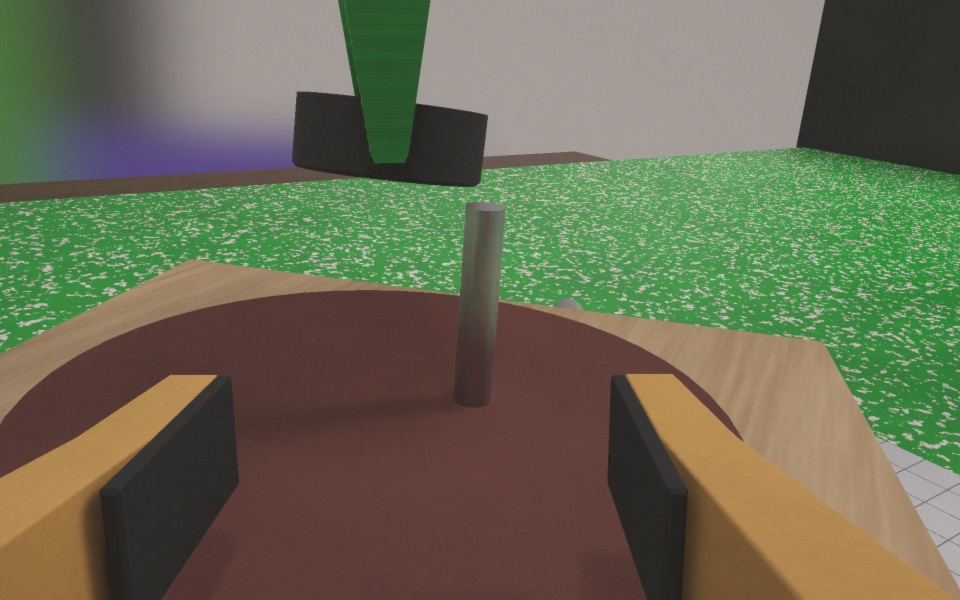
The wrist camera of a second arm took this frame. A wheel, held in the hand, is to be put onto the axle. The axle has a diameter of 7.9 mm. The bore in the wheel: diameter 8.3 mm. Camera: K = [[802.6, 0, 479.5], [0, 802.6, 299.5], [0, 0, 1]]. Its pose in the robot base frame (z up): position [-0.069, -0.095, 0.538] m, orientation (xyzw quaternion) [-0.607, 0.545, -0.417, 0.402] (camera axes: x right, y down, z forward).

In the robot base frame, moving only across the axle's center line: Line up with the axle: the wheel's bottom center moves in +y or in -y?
-y
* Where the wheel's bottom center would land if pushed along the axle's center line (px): [386, 189]

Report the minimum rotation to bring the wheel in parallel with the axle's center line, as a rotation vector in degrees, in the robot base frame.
[-2, -8, 0]

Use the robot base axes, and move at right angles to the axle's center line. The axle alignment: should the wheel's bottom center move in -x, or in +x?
-x
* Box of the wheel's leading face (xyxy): [291, 164, 479, 187]
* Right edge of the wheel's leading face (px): [479, 186]

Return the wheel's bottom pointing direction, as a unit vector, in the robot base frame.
[-0.15, 0.04, -0.99]

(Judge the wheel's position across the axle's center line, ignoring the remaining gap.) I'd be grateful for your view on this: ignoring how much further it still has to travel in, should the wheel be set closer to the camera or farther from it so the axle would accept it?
closer

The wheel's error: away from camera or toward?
Away from the camera.
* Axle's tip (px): [485, 206]

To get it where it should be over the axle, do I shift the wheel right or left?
right
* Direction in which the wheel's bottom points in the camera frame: [-0.12, 0.97, 0.19]

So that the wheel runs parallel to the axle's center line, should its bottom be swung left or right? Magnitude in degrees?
Right, 3°

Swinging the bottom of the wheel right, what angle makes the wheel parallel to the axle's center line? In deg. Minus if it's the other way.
3
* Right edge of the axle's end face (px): [505, 207]

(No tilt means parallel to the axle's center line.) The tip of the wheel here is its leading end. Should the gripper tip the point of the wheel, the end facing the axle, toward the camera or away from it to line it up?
Away from it

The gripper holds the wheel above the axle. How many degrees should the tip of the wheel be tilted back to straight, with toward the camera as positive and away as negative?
-8°
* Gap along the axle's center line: 2.9 mm
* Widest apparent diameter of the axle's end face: 40 px
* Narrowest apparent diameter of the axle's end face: 9 px
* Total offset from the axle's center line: 22.3 mm
